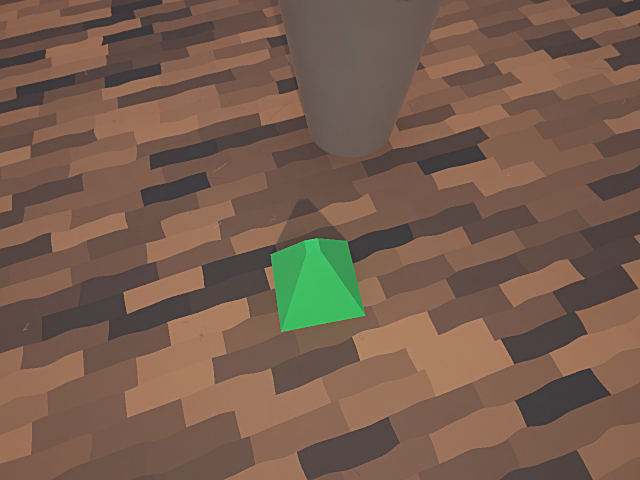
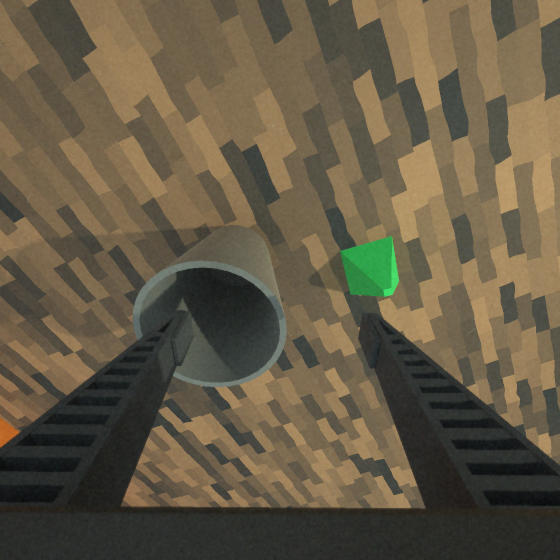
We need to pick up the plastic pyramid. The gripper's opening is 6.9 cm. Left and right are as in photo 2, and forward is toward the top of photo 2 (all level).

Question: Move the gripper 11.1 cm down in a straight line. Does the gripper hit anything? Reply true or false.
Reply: true
